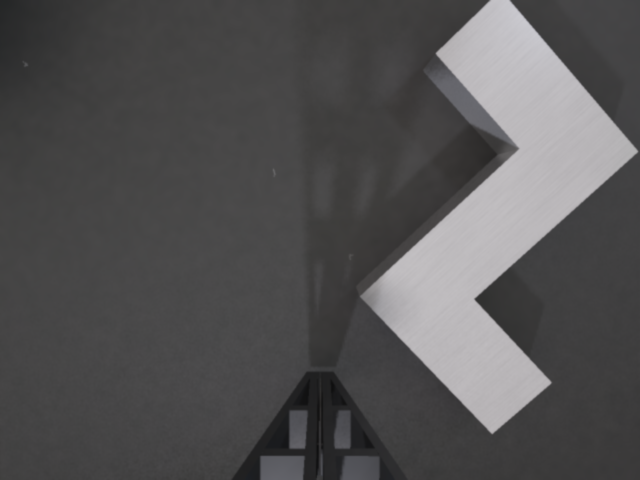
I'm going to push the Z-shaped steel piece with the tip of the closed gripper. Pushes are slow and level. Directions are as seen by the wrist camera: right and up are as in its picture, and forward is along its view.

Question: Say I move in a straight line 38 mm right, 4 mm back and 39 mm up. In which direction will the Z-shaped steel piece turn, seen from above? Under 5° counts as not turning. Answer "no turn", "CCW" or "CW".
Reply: no turn
